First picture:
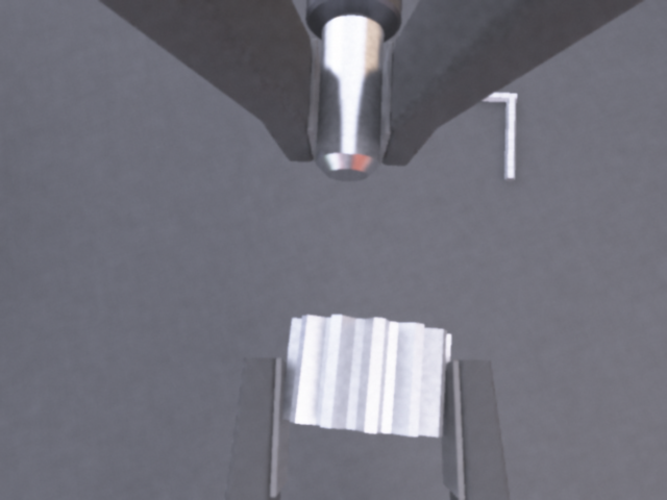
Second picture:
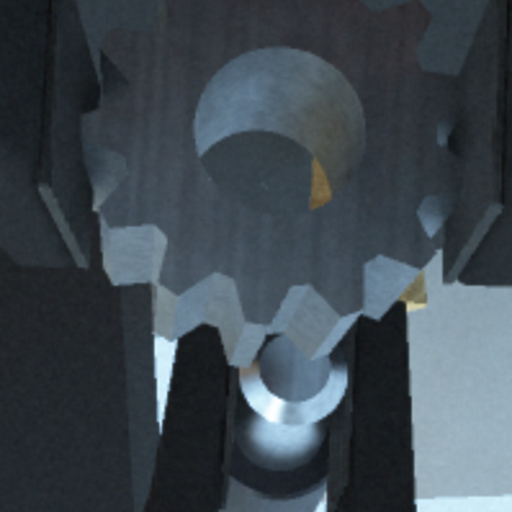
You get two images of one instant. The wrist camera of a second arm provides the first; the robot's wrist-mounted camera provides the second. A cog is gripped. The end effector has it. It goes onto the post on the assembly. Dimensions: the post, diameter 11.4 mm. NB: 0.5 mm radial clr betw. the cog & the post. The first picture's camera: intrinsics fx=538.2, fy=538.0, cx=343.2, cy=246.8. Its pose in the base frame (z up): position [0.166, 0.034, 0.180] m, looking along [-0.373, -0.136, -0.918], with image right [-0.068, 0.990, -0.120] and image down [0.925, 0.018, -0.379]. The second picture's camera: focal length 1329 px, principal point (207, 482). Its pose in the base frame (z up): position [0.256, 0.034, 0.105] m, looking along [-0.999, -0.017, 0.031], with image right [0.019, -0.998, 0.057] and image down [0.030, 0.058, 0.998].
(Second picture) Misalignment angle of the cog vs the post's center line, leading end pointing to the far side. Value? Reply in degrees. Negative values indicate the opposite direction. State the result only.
4.5

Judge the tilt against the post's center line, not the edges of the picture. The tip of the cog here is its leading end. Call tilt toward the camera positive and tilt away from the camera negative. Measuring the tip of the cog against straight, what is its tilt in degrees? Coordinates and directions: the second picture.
-4.5°

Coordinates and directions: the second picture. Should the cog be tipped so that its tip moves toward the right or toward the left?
Its tip should move toward the right.

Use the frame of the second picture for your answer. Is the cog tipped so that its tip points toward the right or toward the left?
Its tip points toward the left.

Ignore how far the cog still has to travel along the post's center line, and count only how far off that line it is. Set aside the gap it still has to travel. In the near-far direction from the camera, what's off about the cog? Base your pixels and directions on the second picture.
It's too far from the camera.

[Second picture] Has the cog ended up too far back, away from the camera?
Yes
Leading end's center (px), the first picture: (370, 327)
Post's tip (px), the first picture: (347, 175)
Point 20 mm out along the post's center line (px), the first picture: (342, 288)
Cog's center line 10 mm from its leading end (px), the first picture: (365, 384)
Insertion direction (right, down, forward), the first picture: [0.04, -0.98, 0.17]
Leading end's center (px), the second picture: (258, 201)
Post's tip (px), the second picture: (294, 367)
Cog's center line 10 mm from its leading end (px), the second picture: (270, 162)
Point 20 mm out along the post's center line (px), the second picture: (310, 307)
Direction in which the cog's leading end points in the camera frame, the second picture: [-0.06, 0.09, 0.99]
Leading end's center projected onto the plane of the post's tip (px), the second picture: (247, 299)
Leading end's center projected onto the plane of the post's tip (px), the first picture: (375, 187)

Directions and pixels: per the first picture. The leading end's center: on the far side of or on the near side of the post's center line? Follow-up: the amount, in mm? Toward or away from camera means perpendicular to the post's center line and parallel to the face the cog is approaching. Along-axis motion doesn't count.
7.1 mm to the far side

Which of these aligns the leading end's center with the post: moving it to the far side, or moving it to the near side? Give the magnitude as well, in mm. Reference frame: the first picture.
7.1 mm to the near side

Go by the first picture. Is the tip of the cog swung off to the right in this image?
Yes.
